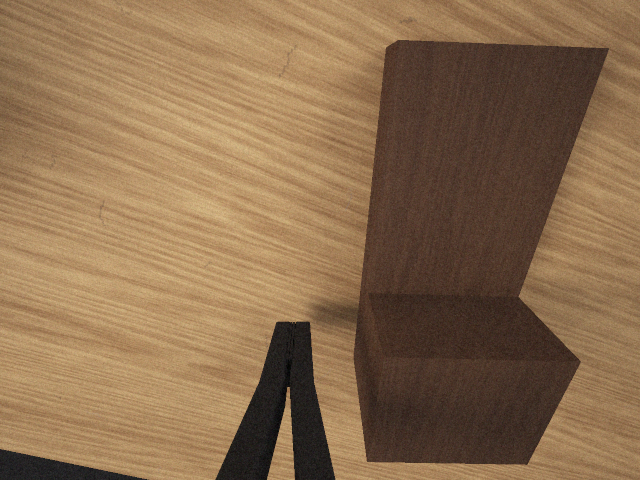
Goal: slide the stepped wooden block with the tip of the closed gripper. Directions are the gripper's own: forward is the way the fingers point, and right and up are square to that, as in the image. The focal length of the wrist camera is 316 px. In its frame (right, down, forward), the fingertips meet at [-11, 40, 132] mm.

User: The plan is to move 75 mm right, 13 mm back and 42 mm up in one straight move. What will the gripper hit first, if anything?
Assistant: The stepped wooden block
